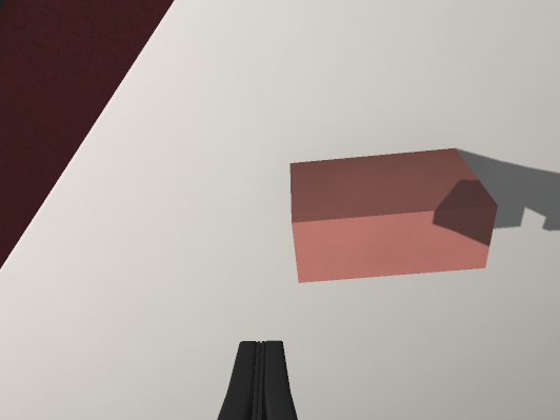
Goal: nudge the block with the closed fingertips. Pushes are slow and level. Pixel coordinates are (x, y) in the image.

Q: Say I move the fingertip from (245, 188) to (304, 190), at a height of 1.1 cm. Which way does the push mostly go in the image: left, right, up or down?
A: right

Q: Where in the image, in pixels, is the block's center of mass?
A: (380, 212)

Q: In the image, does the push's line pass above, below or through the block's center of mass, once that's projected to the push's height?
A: Through it

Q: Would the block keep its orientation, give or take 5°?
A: Yes
